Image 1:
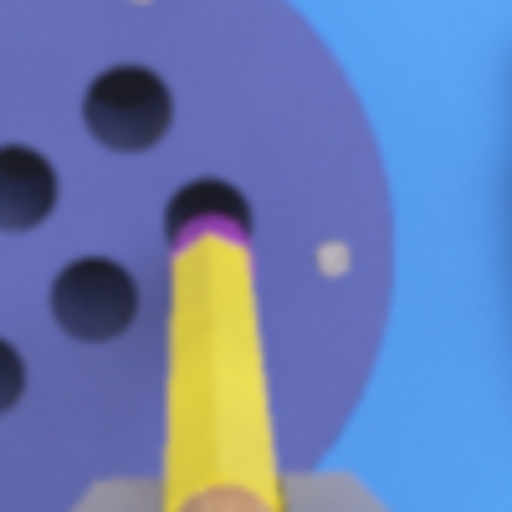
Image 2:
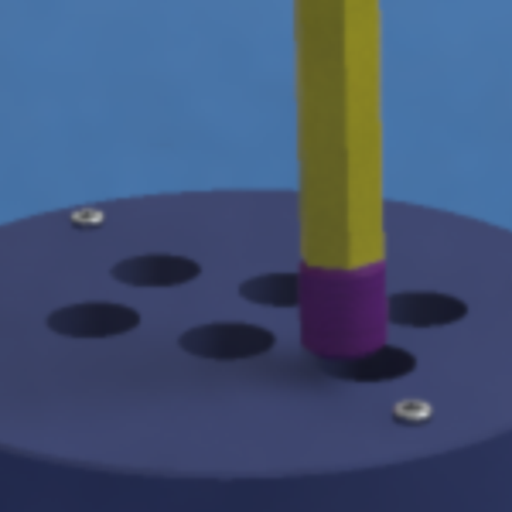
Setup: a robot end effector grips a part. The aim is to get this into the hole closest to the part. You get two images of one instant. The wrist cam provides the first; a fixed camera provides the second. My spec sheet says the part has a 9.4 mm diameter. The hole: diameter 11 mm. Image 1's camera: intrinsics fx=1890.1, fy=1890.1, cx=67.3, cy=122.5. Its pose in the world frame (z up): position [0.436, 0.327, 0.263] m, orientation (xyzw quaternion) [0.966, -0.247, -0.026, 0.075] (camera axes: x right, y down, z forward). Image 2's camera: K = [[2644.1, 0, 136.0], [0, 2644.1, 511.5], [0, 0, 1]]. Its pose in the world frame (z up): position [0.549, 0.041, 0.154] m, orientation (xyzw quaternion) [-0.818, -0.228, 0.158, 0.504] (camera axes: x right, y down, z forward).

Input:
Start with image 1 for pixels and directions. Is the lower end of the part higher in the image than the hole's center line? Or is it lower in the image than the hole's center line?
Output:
lower
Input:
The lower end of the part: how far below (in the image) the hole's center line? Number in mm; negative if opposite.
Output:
3.3
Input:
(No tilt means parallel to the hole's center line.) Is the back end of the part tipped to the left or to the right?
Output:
left
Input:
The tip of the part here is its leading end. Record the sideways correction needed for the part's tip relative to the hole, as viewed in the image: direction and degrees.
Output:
Left, 2.9°
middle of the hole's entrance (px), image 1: x=208, y=221
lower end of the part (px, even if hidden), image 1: x=212, y=253
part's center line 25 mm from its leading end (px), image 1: x=214, y=305
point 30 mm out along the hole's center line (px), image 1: x=225, y=281
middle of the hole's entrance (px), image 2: x=367, y=362
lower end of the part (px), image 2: x=343, y=348
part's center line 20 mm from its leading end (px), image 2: x=339, y=170
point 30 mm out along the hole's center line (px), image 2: x=369, y=97
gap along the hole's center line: 2.5 mm
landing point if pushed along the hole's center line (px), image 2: x=343, y=369
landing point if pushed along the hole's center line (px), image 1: x=210, y=248
